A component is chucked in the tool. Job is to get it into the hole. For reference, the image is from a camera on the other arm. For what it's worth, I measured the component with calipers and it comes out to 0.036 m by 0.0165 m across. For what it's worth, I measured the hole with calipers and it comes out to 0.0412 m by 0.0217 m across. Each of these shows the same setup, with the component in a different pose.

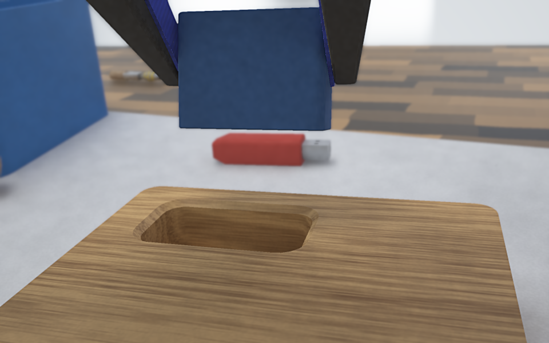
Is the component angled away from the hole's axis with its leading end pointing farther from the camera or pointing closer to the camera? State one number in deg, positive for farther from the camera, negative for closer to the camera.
-15
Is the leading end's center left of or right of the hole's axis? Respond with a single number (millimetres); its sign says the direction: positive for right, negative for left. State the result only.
9.4
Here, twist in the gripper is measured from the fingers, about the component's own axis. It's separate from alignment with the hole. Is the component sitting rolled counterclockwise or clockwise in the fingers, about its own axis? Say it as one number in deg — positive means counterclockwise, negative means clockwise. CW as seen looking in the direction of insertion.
0
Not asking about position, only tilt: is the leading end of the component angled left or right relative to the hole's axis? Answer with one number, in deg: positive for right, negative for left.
-5
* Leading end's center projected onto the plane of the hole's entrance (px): (262, 208)
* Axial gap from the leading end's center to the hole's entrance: 21.8 mm

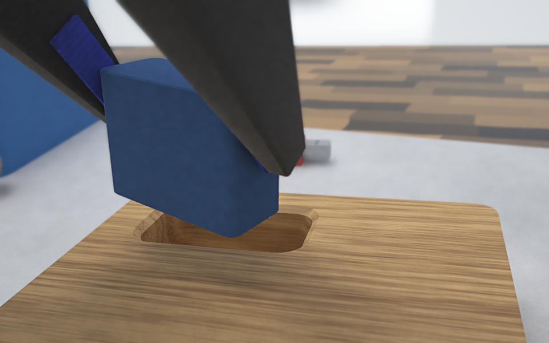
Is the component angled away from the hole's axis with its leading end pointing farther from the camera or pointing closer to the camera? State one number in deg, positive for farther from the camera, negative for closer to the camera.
2
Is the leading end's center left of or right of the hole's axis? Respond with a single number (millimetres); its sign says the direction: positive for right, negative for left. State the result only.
-6.9
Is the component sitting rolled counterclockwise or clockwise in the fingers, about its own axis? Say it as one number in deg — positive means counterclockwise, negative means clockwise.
-2
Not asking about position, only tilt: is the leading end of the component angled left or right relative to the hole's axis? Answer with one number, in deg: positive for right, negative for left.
-4
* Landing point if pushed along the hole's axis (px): (200, 253)
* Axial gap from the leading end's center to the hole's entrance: 13.2 mm

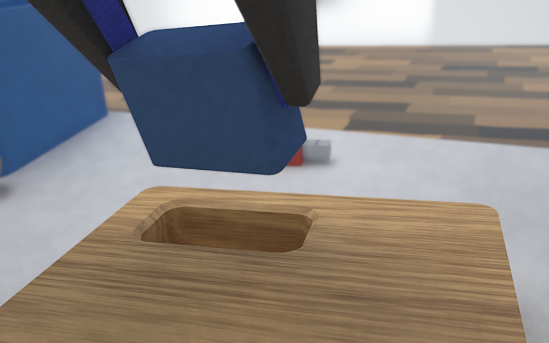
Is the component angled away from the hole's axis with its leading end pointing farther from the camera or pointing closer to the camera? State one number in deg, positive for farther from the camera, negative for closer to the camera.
9
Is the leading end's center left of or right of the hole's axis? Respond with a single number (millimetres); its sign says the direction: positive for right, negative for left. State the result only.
2.0
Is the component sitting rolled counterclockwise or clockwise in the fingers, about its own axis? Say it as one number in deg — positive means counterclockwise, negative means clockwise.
0
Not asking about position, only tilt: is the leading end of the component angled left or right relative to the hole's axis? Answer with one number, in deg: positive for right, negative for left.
12
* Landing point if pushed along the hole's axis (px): (235, 227)
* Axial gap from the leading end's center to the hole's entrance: 19.8 mm

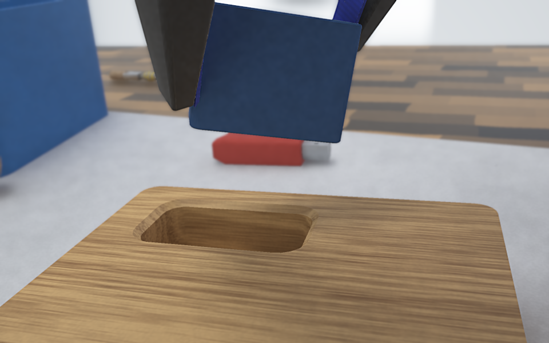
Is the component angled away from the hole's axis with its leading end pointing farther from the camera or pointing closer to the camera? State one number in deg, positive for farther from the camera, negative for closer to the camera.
-3
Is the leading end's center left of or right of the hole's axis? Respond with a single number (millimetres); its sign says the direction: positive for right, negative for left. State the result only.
11.0
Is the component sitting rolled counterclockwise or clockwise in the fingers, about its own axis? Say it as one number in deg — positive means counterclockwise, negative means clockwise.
-23
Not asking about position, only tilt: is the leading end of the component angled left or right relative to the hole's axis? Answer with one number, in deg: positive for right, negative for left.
-12
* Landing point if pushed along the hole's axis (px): (269, 212)
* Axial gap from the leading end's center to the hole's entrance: 22.5 mm

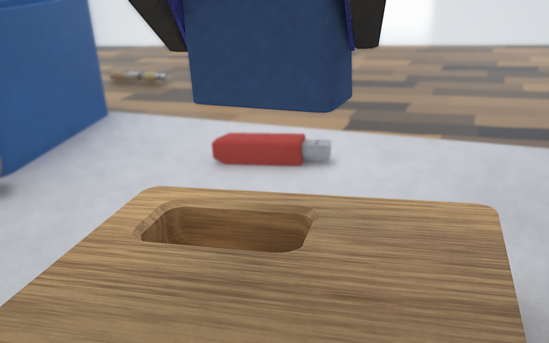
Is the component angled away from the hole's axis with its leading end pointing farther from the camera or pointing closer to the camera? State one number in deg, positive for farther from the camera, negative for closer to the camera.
0
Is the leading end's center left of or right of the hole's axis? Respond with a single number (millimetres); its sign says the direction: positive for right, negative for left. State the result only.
13.4
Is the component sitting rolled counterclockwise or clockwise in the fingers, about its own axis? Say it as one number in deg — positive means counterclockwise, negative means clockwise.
-11
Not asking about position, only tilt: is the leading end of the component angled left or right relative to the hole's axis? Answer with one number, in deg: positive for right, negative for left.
0
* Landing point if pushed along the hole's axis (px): (278, 212)
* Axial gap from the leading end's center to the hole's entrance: 29.6 mm
